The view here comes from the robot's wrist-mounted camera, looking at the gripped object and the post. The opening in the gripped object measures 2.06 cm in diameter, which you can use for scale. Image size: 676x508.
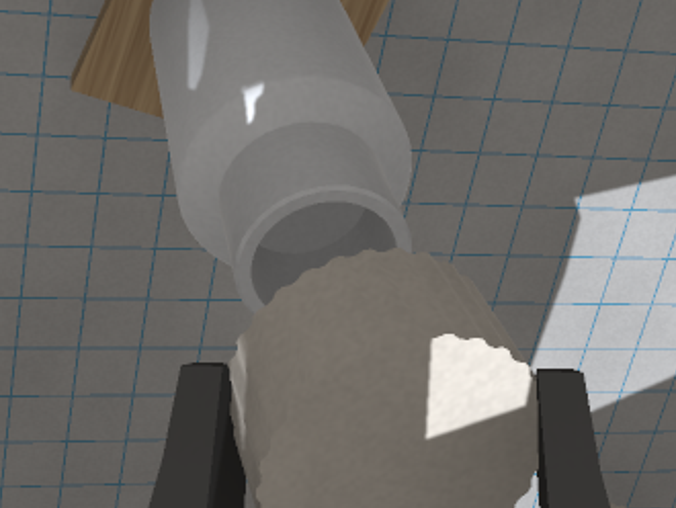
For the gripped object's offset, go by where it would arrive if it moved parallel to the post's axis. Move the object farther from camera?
Yes
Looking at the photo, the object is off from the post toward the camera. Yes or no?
Yes
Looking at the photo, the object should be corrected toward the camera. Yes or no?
No
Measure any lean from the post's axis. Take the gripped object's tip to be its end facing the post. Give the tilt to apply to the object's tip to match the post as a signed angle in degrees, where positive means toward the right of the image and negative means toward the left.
+5.0°
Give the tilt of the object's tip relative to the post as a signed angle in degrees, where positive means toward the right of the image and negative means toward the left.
-5.0°
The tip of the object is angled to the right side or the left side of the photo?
It is angled to the left side.
